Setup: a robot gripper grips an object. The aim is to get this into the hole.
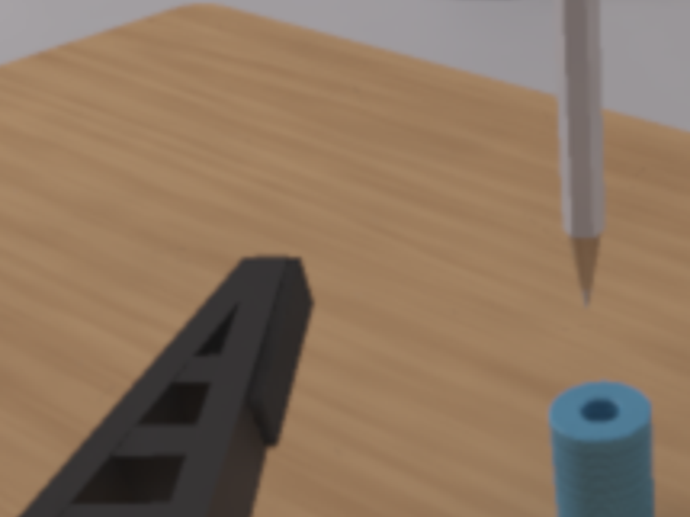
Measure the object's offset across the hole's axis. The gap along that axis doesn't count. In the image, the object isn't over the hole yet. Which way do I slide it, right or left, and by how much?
Right, 1 mm
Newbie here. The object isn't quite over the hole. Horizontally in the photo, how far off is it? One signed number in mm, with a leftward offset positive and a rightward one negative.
+1 mm
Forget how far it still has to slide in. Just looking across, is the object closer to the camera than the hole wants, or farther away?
closer
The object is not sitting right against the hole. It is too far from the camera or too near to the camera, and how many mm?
Too near to the camera, by 4 mm.
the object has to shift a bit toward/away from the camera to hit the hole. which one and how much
away, 4 mm
